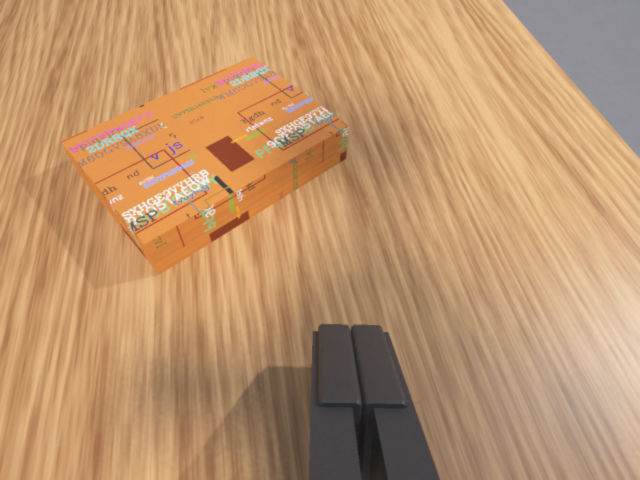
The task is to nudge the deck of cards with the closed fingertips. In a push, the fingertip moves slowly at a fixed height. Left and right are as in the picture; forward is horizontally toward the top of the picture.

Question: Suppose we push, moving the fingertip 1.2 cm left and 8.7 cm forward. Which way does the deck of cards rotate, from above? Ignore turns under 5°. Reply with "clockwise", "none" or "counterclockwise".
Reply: counterclockwise

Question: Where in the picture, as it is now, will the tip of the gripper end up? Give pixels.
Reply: (309, 144)

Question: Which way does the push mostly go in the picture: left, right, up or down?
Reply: up
